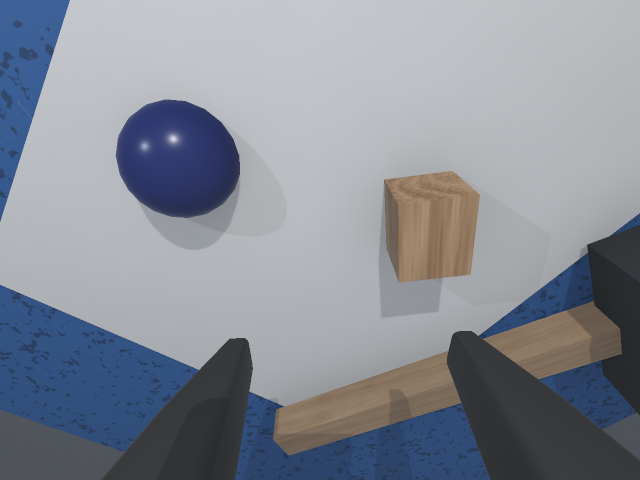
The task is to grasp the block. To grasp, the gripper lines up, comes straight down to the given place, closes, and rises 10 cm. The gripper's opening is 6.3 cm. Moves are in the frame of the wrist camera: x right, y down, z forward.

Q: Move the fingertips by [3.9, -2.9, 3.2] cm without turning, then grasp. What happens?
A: The fingers miss it, and close on air.

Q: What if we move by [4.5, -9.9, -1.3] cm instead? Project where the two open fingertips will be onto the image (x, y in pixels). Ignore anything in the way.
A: [404, 11] and [631, 5]

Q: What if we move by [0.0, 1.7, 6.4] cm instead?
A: [276, 343] and [400, 339]

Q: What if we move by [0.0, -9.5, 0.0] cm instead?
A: [250, 53] and [449, 48]

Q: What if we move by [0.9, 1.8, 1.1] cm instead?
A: [281, 394] and [461, 389]
